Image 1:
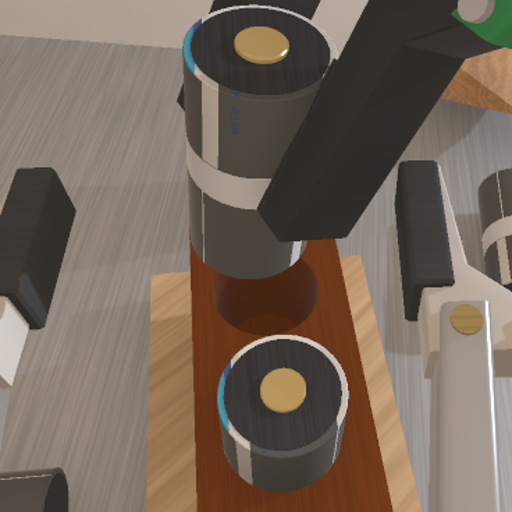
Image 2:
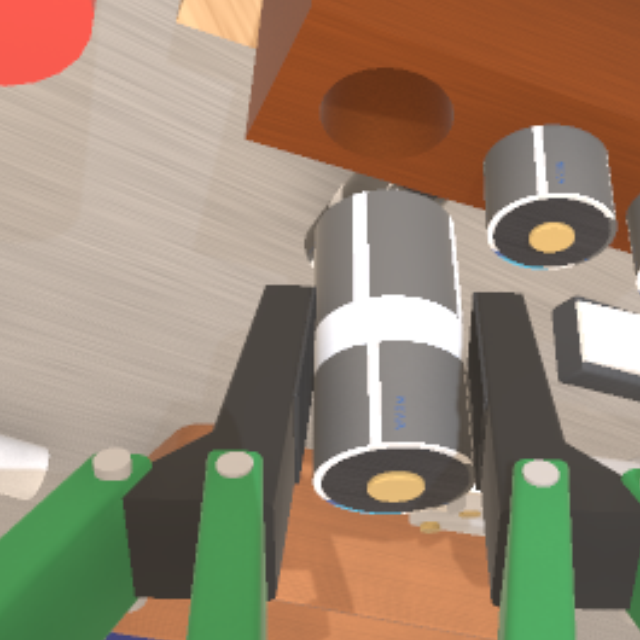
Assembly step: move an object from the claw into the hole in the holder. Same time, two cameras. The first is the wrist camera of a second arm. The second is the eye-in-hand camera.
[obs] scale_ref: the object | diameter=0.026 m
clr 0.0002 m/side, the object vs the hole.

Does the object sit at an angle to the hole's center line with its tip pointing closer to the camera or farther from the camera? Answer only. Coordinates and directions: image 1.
Farther
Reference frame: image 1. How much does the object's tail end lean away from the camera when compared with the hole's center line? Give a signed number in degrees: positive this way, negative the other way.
-1.6
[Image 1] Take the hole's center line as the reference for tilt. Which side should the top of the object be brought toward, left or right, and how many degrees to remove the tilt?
Left, 3.8°
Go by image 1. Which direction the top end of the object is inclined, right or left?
It is inclined to the right.
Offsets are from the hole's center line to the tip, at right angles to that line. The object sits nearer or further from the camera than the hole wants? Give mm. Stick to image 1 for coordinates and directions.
Nearer, 2 mm.
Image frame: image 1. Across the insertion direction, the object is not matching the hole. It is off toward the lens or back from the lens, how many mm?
Toward the lens, 2 mm.
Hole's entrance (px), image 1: (266, 289)
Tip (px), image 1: (249, 231)
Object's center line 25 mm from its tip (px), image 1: (254, 152)
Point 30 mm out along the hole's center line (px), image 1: (264, 211)
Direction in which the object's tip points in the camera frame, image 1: [-0.14, 0.66, 0.74]
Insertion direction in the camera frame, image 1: [-0.07, 0.68, 0.73]
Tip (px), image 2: (384, 234)
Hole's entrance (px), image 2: (386, 116)
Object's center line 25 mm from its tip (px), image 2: (389, 347)
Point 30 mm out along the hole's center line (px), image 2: (383, 240)
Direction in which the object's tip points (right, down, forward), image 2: [-0.06, -0.80, 0.59]
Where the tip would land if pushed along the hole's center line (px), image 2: (387, 129)
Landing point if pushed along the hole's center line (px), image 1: (252, 296)
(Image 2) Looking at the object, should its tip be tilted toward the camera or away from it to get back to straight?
toward
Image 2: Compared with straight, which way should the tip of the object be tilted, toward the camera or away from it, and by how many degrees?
Toward the camera, 2.7°
